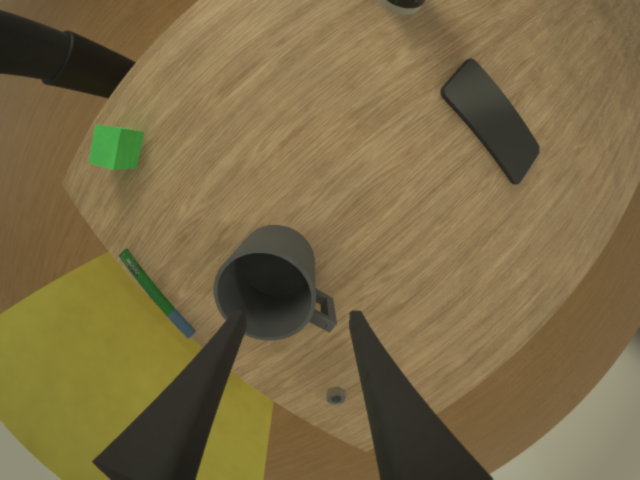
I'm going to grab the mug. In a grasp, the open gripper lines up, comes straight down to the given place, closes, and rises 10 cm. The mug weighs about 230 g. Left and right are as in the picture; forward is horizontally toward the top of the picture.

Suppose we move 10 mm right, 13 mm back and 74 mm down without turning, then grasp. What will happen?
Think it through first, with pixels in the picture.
Open fingertips: [277, 286] and [348, 285]
Their height above the table: 63 mm
Way in: clear.
The fingers overlap it by 21 mm from their tips.
Width at the pads: 3 mm
Once gripped, the pads press on it head-on.
Weight: about 230 g
Center of mass: [276, 278], 36 mm horizontally from the middle of where it's gripped
The pads can hold that.
Answer: It's held firmly, and lifts cleanly.

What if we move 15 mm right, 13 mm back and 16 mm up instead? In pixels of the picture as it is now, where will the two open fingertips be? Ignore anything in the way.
[268, 352] and [376, 350]

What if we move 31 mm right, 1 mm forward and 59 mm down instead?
[300, 279] and [378, 278]
